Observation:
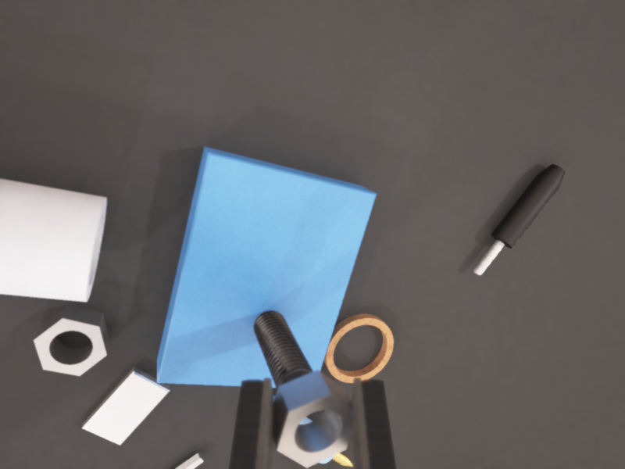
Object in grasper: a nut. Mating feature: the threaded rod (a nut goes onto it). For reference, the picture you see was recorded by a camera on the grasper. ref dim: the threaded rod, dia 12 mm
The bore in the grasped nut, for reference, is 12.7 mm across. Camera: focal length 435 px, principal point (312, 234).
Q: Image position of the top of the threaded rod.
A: (298, 386)
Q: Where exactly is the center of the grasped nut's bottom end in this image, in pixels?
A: (306, 404)
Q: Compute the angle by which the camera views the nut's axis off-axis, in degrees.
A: 43°
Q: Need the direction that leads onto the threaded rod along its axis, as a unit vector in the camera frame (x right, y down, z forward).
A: [-0.32, -0.30, 0.90]
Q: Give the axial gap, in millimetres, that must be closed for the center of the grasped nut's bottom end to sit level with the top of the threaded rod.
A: 7.8 mm
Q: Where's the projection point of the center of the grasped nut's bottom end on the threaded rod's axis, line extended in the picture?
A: (306, 404)
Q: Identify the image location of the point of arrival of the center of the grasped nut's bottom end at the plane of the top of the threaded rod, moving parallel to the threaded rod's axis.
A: (298, 386)
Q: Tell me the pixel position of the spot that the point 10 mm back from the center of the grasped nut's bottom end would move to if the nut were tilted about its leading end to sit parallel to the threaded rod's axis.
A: (318, 431)
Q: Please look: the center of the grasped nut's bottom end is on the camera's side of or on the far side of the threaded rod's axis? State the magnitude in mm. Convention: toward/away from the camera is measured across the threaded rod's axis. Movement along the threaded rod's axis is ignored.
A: 0.0 mm
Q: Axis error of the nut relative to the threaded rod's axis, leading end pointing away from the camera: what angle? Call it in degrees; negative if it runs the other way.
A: 0
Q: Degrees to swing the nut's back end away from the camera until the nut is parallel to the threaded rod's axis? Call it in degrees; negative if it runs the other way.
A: 0
